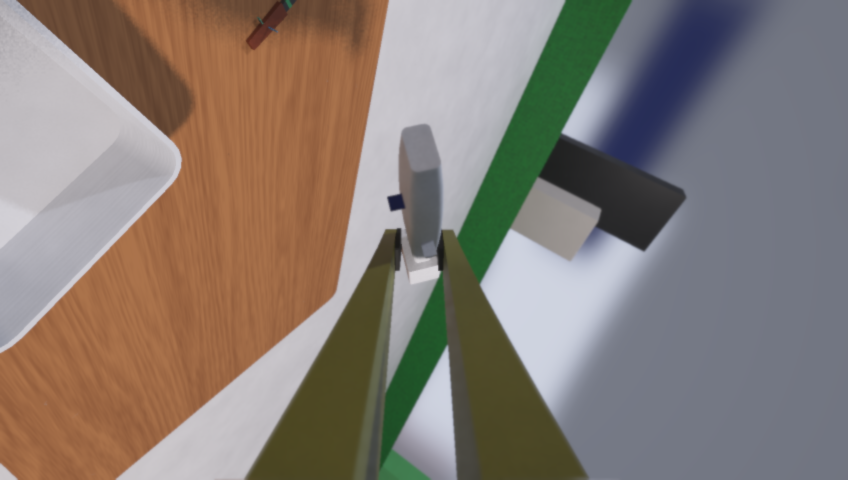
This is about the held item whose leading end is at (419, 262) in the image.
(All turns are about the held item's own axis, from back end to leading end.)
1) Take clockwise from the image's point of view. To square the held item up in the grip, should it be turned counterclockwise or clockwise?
clockwise

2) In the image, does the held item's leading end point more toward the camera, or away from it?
away

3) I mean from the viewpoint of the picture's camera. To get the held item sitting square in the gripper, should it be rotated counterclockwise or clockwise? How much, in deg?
clockwise, 14°

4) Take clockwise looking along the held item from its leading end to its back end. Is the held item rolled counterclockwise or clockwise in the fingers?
clockwise

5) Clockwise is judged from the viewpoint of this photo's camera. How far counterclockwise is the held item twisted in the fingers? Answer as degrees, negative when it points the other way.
14
